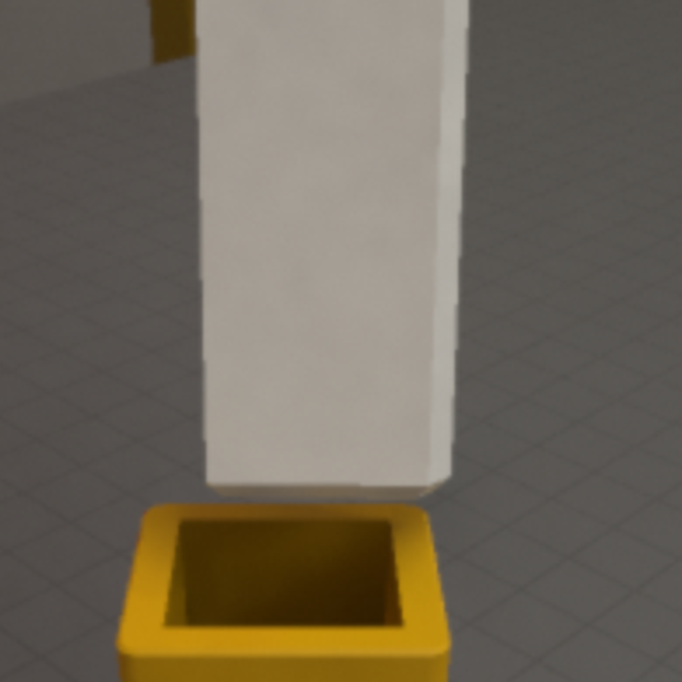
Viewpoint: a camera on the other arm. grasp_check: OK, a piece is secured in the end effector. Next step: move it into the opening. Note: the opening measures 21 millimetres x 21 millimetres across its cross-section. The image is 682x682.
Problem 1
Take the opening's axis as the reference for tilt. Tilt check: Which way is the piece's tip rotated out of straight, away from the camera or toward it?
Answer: The tip is rotated 21° toward the camera.

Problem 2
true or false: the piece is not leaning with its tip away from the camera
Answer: true

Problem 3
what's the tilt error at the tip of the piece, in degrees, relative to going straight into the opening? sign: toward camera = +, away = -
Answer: +21°

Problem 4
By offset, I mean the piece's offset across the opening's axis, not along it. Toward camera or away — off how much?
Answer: 2.6 mm away from the camera.

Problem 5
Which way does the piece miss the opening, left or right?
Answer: right
